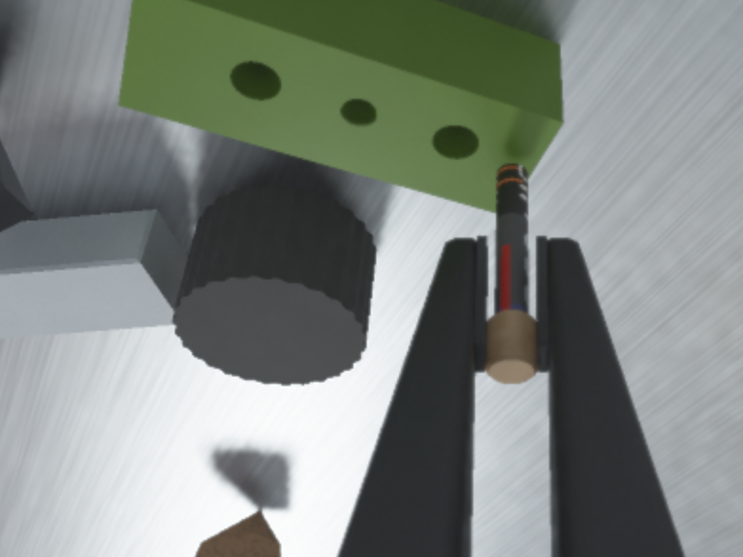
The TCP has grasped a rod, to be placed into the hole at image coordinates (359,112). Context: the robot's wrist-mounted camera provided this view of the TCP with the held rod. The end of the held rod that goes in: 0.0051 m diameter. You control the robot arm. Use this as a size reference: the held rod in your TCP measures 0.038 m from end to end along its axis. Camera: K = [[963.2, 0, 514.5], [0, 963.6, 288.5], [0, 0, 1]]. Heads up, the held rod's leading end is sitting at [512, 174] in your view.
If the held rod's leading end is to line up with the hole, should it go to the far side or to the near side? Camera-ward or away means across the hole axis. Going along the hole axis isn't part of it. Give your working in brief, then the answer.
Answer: Tip at [512, 174], hole at [359, 112]
Gap along the axis ≈ 1.9 mm
Pushed straight in, it lands at [512, 165]
Its miss has a component of 40.1 px to the far side
Scale that way ≈ 4.59 px/mm
Offset = 40.1 / 4.59 = 8.7 mm
Final answer: Near side
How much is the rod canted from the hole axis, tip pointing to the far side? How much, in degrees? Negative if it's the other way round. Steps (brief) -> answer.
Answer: If it were straight, the rod would be seen about 46° from end-on
It's seen about 46° from end-on
Its tail end leans 46 - 46 = 0°
Final answer: 0
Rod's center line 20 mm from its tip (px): [511, 270]
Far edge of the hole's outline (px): [359, 125]
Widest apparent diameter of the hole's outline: 35 px
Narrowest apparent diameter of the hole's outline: 26 px
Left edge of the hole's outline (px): [341, 111]
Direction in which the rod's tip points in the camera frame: [0.00, -0.79, 0.61]
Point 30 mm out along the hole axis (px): [337, 264]
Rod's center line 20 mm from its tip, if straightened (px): [511, 270]
